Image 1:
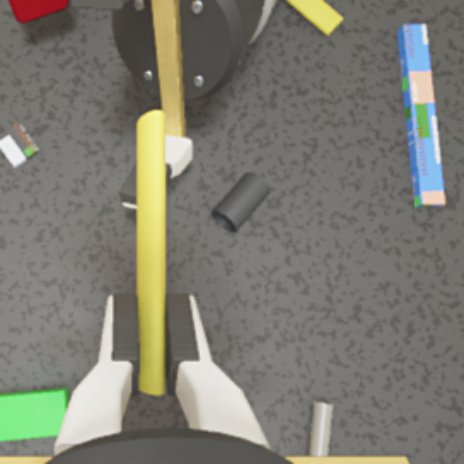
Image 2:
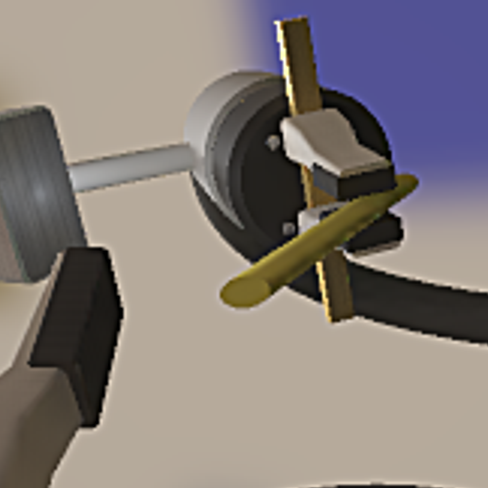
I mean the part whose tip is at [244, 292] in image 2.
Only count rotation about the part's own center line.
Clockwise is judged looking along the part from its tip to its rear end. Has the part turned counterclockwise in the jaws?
Yes
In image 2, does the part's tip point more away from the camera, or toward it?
Toward
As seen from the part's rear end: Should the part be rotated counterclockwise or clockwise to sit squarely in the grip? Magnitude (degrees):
15.9° counterclockwise
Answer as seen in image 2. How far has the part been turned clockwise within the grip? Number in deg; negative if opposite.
-15.9
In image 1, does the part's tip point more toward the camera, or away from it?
Away
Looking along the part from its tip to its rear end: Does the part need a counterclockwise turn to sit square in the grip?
No
